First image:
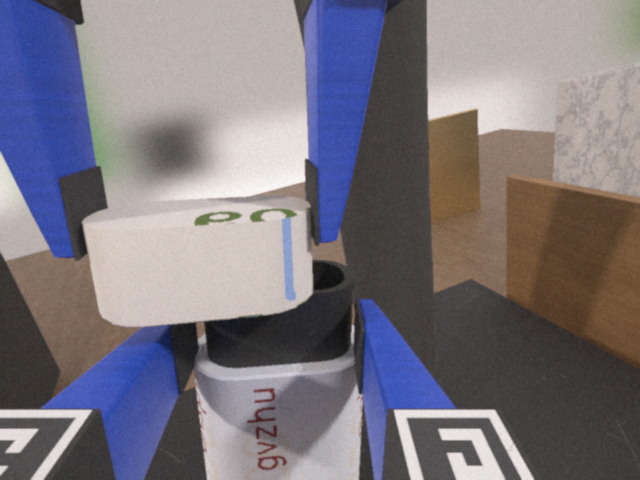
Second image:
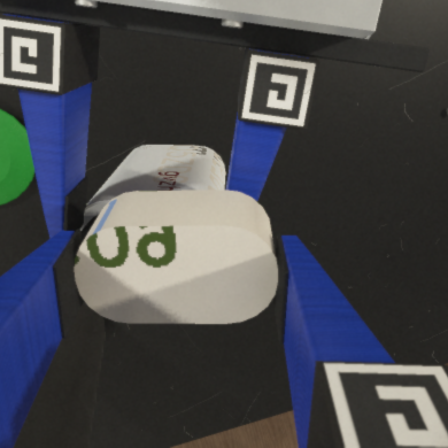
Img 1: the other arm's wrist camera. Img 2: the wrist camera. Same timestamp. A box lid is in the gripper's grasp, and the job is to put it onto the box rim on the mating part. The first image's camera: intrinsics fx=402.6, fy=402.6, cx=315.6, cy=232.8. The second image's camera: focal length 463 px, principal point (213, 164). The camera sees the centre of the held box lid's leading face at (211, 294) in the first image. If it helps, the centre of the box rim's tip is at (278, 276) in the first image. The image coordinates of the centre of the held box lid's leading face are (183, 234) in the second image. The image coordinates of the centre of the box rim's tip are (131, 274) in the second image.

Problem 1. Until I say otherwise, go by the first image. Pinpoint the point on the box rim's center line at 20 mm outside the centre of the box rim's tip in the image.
(275, 203)
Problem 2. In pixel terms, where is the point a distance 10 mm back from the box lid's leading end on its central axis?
(207, 251)
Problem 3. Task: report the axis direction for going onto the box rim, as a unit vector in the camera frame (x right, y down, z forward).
[0.00, 0.94, 0.34]
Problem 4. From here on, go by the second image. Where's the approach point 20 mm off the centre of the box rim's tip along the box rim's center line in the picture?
(112, 318)
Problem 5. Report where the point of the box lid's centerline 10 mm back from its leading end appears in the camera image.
(179, 254)
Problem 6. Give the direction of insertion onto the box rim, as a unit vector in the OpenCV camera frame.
[0.05, -0.29, 0.96]
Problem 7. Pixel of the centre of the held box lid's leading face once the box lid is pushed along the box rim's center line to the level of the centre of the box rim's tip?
(185, 228)
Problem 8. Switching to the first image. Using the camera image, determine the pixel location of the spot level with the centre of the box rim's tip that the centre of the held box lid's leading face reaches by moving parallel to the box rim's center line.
(213, 308)
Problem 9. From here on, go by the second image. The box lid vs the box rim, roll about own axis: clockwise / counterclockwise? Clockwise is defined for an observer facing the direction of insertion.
Counterclockwise
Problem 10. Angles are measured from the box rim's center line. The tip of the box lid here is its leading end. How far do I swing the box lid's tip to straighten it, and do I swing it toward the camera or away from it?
3°, away from the camera
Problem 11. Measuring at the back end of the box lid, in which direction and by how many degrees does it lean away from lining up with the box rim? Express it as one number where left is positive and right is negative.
-2°
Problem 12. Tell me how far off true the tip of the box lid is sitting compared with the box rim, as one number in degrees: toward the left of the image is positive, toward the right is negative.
2°
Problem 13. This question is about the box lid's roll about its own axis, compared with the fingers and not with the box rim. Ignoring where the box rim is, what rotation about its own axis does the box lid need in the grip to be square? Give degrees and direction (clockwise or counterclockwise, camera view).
2° clockwise
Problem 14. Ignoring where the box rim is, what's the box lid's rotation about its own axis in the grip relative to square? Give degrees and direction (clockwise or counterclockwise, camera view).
2° counterclockwise
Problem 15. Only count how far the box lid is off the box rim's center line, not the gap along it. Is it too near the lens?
Yes
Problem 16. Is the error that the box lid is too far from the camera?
No
